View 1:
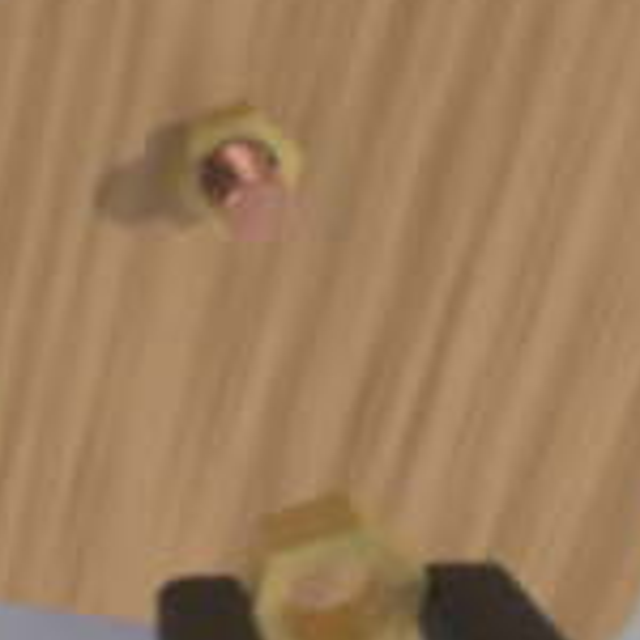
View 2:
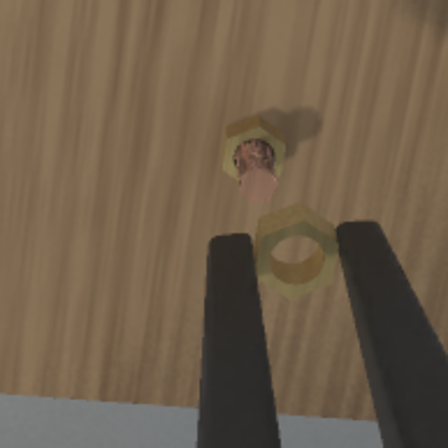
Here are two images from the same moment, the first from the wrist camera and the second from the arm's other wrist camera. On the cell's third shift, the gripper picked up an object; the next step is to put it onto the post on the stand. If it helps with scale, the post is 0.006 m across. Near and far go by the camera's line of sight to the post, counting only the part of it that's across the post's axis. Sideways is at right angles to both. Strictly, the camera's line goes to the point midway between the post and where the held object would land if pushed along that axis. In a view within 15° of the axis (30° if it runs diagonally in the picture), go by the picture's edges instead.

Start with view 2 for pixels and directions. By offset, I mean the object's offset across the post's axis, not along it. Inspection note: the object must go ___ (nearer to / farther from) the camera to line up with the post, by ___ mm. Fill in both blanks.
Farther from, 10 mm
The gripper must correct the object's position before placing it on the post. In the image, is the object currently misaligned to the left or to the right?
To the right
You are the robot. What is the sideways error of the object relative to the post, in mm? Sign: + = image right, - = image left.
+3 mm
